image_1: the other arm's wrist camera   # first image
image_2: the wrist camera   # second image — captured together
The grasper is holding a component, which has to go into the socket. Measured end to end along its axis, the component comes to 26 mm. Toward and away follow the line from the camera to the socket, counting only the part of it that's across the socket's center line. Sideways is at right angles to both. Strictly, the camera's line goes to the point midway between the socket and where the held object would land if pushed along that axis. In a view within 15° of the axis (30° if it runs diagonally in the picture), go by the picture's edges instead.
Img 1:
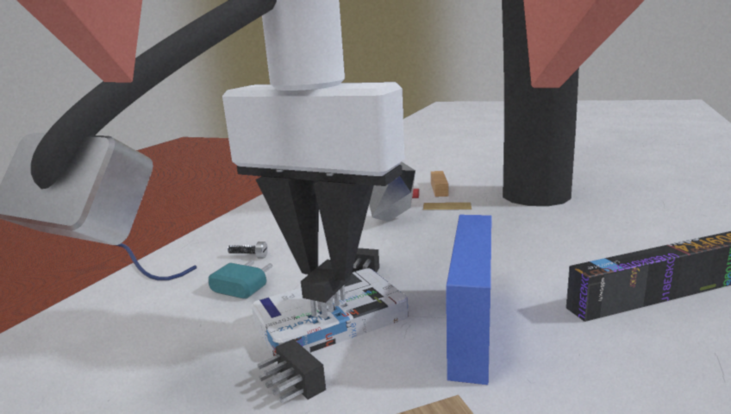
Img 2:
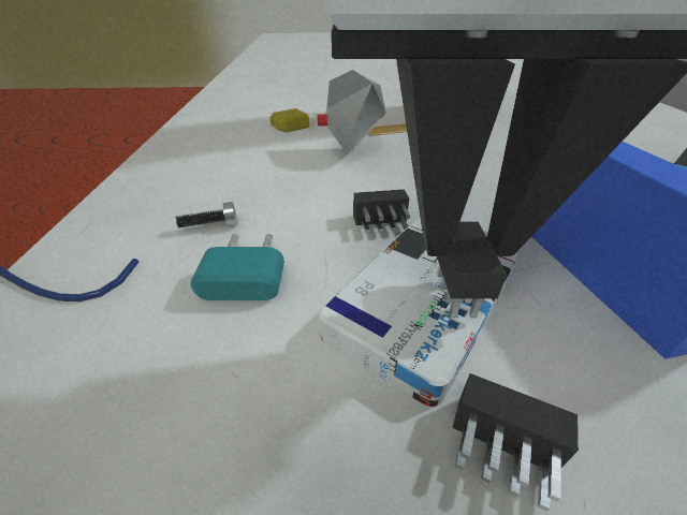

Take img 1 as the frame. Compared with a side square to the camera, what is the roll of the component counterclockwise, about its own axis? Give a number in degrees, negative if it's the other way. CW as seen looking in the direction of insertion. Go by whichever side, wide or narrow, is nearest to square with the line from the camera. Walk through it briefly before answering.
Across its lower end, its midline runs from [322, 305] to [335, 308]
Square to the camera, that would run from [321, 308] to [336, 306]
So it's rolled about 33° clockwise
So: -33
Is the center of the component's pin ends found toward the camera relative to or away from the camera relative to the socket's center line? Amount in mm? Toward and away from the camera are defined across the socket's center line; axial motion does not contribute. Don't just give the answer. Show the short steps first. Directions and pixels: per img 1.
Img 1: lower end at [329, 307], socket at [330, 313]
Img 2: lower end at [455, 294], socket at [455, 301]
Let g be the gap along the axis, d the offset away from img 1's camera, and s the offset to the right in img 1
s ≈ -0.3 mm
In img 1 it looks 3.8 mm out along the axis: 0.86 g + 0.51 d = 3.8
In img 2 it looks -1.1 mm across the axis (right is positive): -0.84 d + 0.54 s = -1.1
Solving: g = 3.8 mm, d = 1.1 mm
So: away, 1.1 mm
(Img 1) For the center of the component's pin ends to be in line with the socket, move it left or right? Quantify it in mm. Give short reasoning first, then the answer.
Lower end at [329, 307], socket at [330, 313]
Gap along the axis ≈ 3.8 mm
Pushed straight in, it lands at [329, 312]
Its miss has a component of 0.4 px left
Scale that way ≈ 1.53 px/mm
Offset = 0.4 / 1.53 = 0.3 mm
So: right, 0.3 mm
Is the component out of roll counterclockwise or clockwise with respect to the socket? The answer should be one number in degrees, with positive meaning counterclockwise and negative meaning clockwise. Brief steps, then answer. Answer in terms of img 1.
Across its lower end, its midline runs from [322, 305] to [335, 308]
Matched to the socket, that would run from [325, 303] to [332, 310]
So it's rolled about 36° counterclockwise
So: 36
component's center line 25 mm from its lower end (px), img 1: [325, 272]
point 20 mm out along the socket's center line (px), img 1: [327, 285]
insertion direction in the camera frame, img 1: [0.07, 0.94, 0.33]
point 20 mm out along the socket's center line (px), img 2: [466, 266]
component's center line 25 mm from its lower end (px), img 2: [468, 247]
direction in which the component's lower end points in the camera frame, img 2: [0.00, 0.78, 0.63]
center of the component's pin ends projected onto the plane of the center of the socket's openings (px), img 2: [453, 300]
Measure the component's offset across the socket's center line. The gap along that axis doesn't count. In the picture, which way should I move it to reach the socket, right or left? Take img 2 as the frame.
right
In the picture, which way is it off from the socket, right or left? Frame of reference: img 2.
left
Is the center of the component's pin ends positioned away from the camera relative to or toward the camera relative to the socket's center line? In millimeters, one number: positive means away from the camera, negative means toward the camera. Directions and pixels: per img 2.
0.4
